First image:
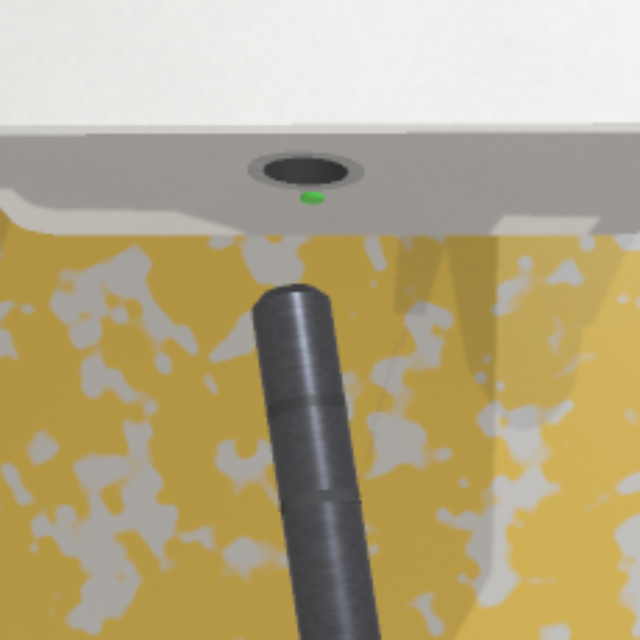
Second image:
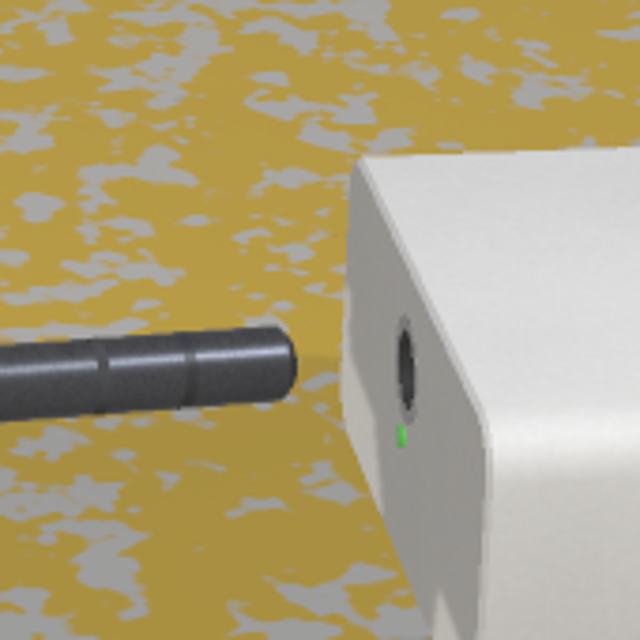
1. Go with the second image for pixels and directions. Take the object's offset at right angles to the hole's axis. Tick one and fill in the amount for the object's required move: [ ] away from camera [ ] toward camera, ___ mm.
Toward camera, 0.7 mm
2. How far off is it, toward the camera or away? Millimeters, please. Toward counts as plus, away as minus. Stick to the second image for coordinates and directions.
-0.7 mm
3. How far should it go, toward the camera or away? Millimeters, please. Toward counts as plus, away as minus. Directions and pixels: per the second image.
+0.7 mm
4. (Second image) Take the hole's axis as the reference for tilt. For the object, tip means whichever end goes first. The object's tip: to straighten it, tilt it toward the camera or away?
Toward, by 10°.
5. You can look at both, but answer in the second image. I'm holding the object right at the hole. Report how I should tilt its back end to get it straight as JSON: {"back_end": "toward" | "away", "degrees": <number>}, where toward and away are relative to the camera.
{"back_end": "away", "degrees": 10}
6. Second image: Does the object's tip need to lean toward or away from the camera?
It needs to lean toward the camera.
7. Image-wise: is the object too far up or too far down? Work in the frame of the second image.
Too far up
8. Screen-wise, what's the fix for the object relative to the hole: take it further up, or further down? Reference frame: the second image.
Take it further down on the screen.
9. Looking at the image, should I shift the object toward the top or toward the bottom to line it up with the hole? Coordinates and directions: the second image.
Shift it toward the bottom of the image.
